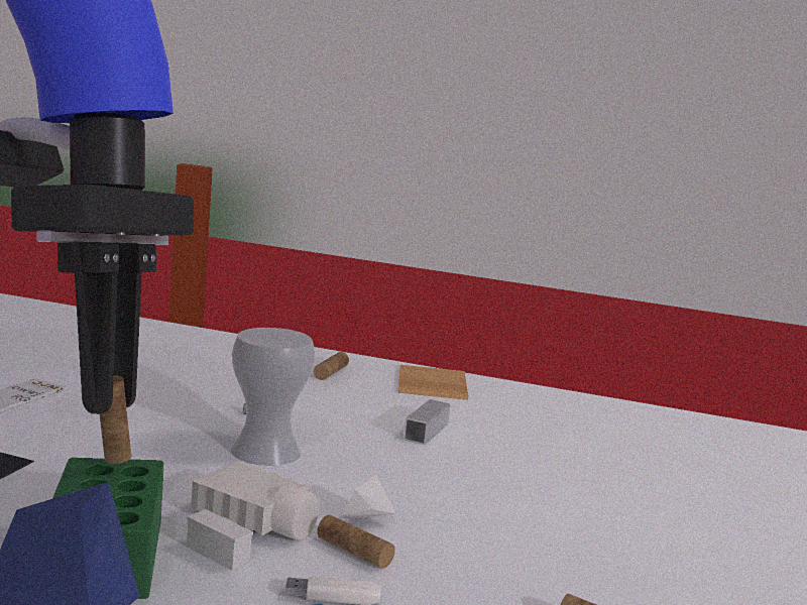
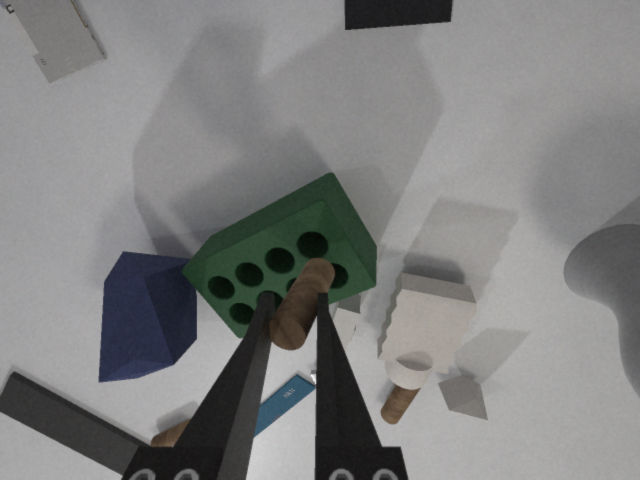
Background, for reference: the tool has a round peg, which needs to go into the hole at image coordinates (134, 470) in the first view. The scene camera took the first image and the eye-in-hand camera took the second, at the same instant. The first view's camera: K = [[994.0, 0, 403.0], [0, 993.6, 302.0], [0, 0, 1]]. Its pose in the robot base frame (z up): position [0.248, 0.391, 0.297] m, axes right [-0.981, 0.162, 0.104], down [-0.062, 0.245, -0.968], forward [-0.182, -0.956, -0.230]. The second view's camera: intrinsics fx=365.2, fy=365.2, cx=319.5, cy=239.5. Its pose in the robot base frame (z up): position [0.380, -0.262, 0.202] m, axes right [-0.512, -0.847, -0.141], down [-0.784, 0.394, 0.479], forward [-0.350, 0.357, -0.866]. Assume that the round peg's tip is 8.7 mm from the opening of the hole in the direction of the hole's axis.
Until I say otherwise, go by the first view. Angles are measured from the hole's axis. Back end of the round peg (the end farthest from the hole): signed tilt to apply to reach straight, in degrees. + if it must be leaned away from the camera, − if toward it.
3°

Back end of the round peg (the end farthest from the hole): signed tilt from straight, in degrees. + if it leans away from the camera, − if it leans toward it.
-3°

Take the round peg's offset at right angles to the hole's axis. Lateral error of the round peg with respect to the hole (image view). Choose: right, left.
Left

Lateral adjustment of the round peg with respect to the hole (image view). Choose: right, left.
Right

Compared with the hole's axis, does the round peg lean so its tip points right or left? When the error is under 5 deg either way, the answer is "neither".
right
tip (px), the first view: [118, 457]
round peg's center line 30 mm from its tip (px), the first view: [113, 412]
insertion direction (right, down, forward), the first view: [-0.10, 0.97, 0.23]
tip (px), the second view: [319, 271]
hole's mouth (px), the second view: [333, 276]
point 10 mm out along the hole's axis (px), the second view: [330, 287]
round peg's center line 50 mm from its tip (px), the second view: [286, 333]
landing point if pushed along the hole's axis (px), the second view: [321, 262]
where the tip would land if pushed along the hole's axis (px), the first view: [117, 470]
